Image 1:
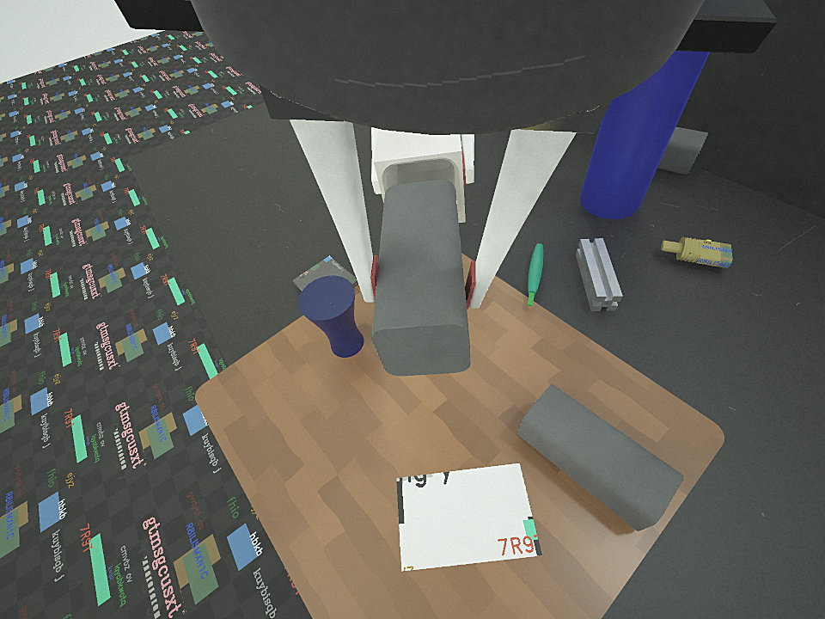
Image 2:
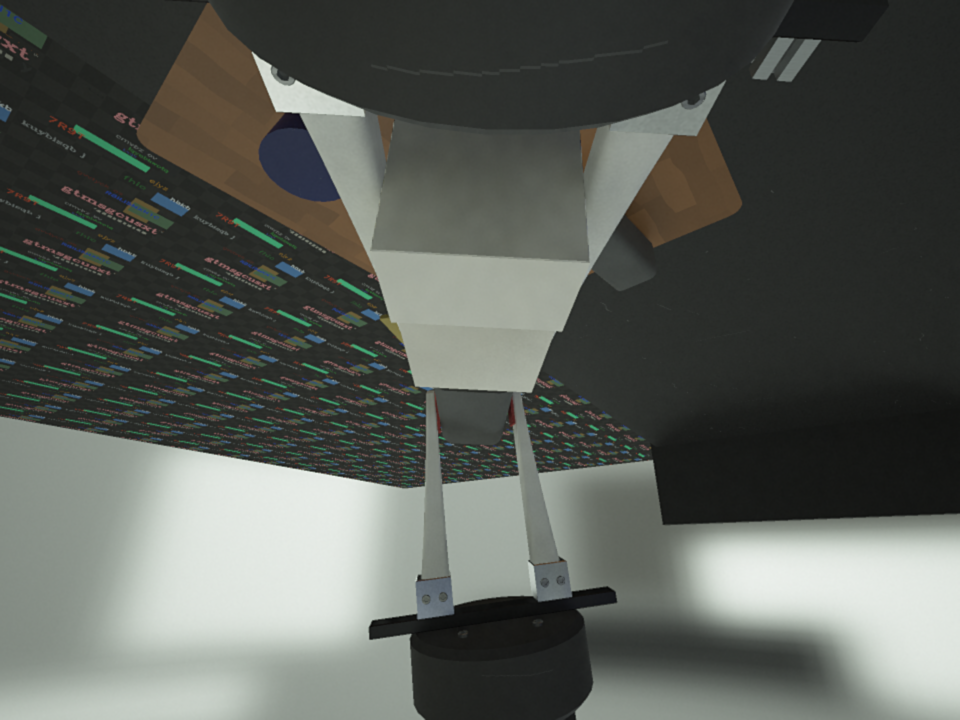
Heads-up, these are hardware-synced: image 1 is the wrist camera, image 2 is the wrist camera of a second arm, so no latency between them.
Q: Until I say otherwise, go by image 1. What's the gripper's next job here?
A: It's lined up and straight, so push it straight in.

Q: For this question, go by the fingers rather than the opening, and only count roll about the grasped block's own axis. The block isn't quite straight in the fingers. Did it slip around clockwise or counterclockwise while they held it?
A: It slipped around counterclockwise, 9 degrees.

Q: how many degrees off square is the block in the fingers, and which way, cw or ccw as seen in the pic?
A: 9° ccw
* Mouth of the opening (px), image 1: x=422, y=194
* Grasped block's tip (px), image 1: x=422, y=211
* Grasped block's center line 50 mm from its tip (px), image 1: x=423, y=282
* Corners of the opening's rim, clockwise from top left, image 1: x=382, y=168, x=454, y=159, x=458, y=217, x=395, y=224
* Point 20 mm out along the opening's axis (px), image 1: x=422, y=217
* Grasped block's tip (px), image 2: x=475, y=354
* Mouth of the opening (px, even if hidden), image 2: x=476, y=338
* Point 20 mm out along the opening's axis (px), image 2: x=475, y=359
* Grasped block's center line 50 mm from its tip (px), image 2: x=473, y=394
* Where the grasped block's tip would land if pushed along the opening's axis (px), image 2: x=476, y=338
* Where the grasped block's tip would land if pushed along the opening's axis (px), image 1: x=422, y=194
